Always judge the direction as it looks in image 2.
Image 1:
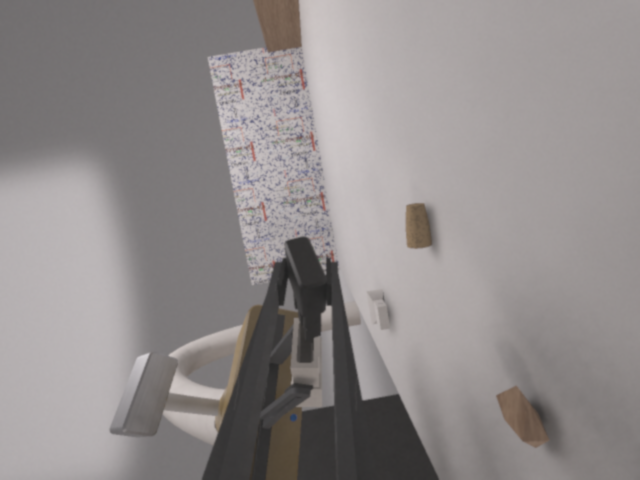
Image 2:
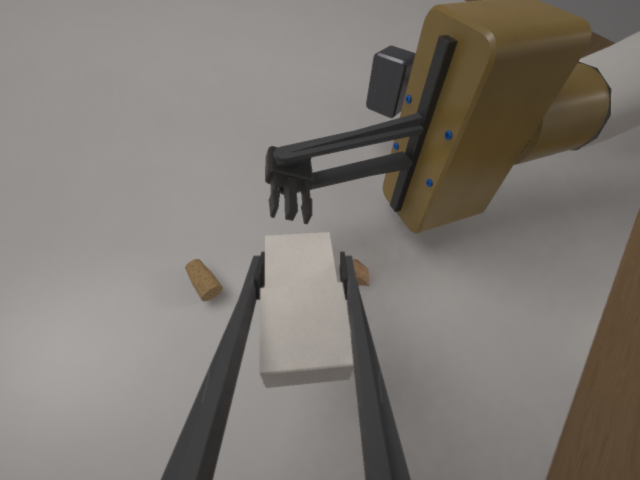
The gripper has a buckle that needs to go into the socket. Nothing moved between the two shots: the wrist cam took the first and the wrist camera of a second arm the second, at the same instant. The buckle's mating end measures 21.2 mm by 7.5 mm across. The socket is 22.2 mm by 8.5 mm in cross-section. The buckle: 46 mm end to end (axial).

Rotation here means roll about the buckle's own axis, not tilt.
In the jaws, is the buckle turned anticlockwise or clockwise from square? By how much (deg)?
20 deg clockwise
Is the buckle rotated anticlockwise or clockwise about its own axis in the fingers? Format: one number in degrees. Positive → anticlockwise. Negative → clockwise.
-20
